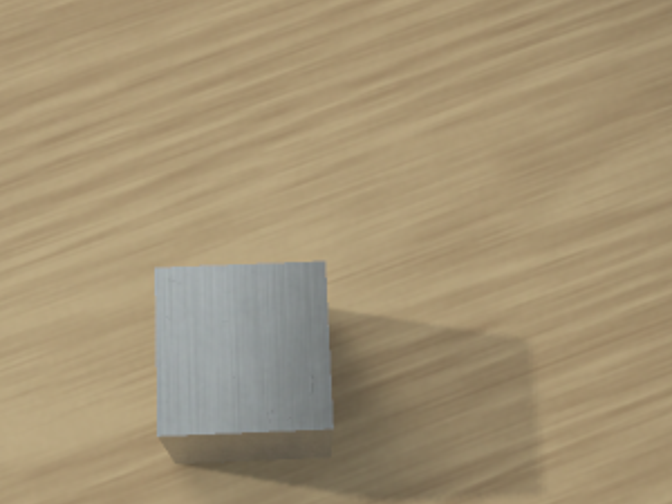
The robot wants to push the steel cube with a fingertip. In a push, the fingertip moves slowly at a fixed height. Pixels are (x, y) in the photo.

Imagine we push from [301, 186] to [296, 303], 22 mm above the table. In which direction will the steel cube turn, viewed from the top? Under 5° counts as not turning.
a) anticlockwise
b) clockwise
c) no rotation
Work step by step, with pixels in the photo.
In the photo, it goes mostly down.
The center of mass is at [247, 367]. Projected to the push's height, it's at [245, 360].
The push's line passes right of the center of mass.
Pushing down, right of the center of mass, turns it clockwise.
Answer: b
